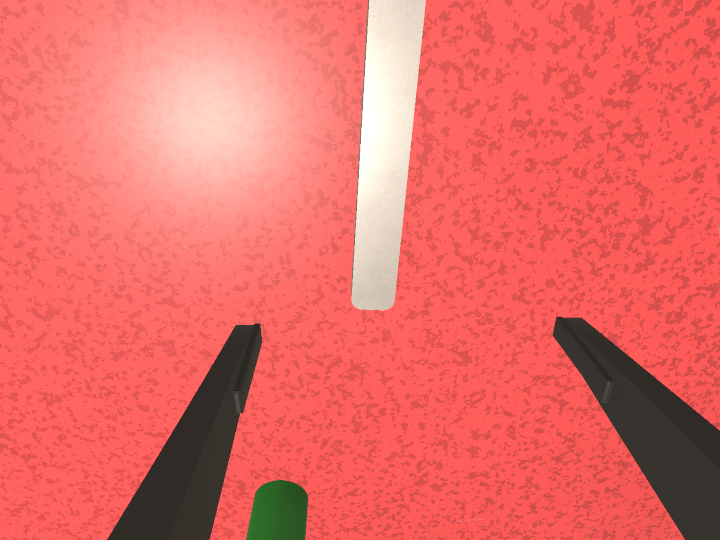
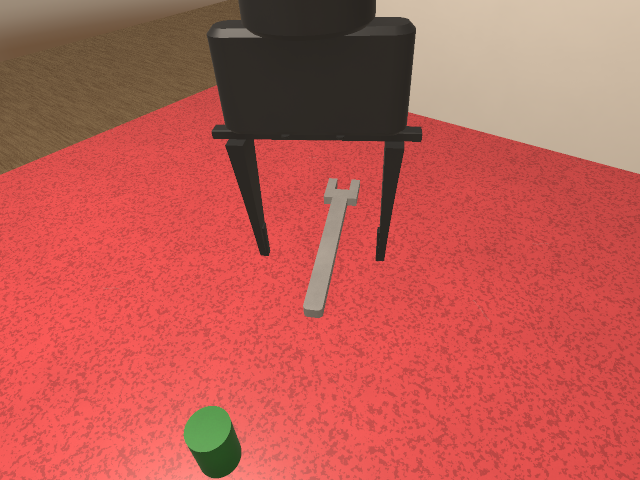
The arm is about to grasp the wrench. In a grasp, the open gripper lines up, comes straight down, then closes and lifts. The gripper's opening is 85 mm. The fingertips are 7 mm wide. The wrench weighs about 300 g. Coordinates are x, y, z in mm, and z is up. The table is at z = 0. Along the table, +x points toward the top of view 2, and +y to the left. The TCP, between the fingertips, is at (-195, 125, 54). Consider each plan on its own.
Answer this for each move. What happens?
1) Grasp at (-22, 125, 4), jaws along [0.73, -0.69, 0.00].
It slips out as the fingers close.
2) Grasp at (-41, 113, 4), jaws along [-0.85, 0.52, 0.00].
It's held firmly, and lifts cleanly.
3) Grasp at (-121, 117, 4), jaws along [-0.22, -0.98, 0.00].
It's held firmly, and lifts cleanly.
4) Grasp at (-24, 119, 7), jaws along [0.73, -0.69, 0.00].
It swings in the fingers, since they grip too far from its center of mass.
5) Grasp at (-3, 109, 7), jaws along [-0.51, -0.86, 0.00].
A finger catches its edge, and pushes it aside.
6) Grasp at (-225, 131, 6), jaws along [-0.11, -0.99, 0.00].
The fingers miss it, and close on air.
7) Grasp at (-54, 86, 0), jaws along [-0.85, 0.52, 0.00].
A finger hits the wrench on the way in.
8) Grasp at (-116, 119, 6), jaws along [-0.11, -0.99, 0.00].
It's held firmly, and lifts cleanly.
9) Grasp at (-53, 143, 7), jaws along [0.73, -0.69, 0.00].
A finger hits the wrench on the way in.
